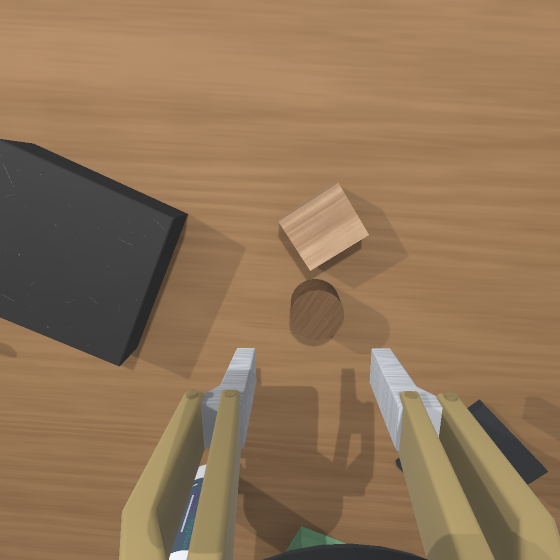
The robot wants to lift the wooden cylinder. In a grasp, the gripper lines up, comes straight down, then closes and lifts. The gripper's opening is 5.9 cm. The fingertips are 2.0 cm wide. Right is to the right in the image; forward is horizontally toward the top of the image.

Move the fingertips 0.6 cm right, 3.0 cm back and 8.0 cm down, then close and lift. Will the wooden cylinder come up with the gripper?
No.
